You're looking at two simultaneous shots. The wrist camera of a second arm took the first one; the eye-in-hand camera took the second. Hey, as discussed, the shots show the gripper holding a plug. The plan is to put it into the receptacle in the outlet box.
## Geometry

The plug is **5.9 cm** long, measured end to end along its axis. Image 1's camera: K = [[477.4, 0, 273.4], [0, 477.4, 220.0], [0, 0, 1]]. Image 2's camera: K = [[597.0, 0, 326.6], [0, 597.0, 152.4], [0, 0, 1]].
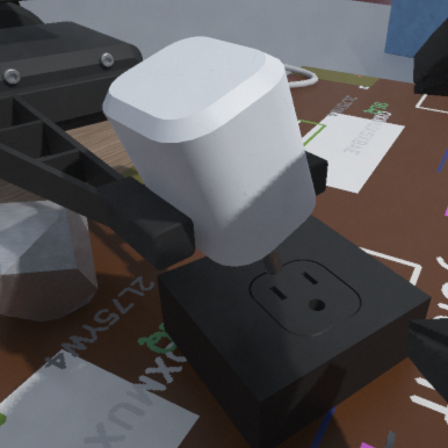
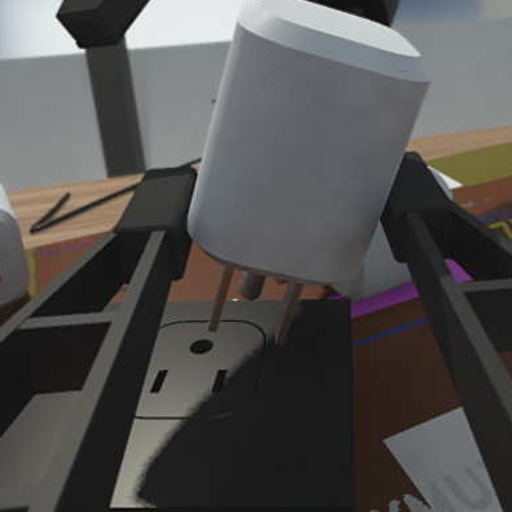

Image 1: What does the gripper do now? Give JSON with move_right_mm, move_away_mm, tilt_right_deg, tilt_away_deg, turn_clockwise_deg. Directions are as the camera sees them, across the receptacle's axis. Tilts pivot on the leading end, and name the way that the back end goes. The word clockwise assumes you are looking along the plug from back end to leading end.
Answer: {"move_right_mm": 13.5, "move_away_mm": 4.9, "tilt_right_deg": 15, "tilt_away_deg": 13, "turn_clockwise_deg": 7}
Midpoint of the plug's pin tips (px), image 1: (260, 260)
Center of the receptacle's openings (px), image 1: (304, 294)
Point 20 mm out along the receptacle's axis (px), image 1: (308, 242)
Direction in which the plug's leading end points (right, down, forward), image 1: [0.24, 0.69, 0.69]
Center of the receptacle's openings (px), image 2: (195, 364)
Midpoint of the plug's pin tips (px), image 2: (247, 312)
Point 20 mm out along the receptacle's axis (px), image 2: (183, 284)
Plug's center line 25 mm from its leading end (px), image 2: (281, 202)
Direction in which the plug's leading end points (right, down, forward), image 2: [-0.29, 0.90, 0.33]
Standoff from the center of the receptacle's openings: 16.4 mm
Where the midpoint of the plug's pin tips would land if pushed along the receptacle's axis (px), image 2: (254, 379)
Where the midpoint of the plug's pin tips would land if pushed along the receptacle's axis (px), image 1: (260, 302)
